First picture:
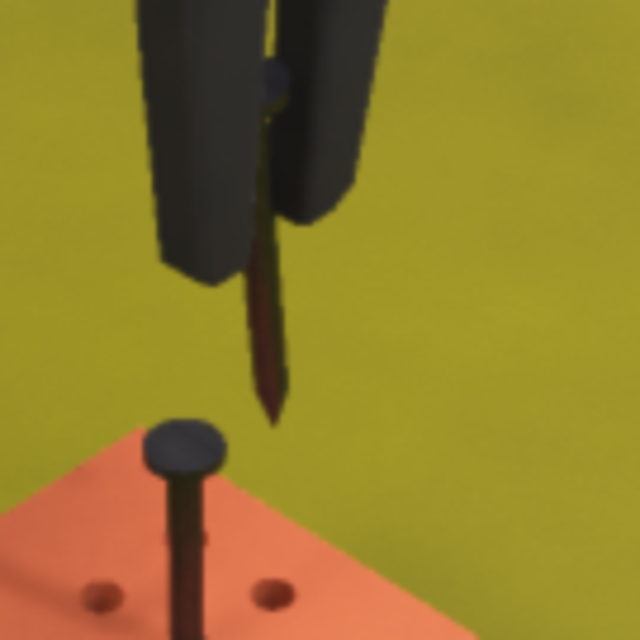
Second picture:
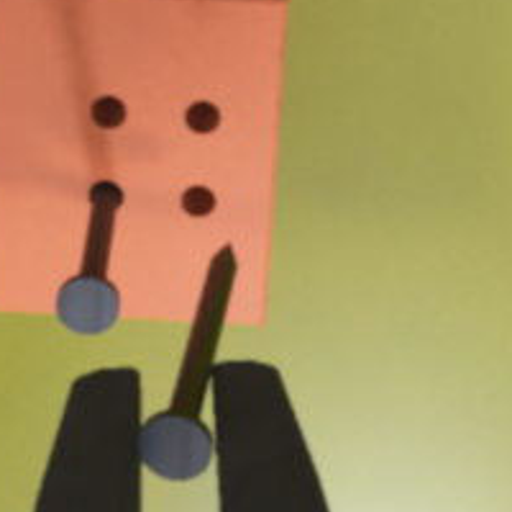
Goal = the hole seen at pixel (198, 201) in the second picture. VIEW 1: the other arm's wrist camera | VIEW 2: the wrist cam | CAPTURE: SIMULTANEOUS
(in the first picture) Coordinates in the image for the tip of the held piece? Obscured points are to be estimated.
[274, 425]
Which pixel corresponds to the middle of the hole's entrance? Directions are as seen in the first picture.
[272, 594]
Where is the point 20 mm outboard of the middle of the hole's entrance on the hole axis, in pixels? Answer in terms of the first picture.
[276, 389]
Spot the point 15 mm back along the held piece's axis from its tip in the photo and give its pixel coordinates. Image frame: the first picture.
[261, 271]
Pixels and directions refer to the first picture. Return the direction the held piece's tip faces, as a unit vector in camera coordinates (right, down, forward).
[0.07, 0.65, 0.76]
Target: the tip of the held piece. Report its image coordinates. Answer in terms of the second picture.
[229, 243]
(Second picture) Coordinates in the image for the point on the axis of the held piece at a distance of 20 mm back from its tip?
[196, 367]
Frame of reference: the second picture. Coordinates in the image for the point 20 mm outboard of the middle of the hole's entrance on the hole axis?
[191, 309]
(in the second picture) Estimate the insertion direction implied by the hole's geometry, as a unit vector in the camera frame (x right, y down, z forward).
[0.01, -0.34, 0.94]
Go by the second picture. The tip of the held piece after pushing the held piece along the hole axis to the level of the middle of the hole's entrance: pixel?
[230, 176]
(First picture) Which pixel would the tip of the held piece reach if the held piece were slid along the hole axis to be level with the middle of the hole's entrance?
[271, 556]
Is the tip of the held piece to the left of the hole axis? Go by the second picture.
no
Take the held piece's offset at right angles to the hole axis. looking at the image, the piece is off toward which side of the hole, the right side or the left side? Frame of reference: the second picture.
the right side
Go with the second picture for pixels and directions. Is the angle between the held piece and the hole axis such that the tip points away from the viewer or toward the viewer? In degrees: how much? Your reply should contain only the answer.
0°
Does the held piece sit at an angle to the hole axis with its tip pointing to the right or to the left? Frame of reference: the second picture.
right
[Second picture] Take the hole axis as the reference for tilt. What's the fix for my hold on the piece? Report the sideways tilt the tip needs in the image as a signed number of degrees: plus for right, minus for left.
-7°
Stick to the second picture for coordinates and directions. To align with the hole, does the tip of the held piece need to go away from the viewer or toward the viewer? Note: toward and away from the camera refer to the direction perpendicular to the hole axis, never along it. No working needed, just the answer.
away
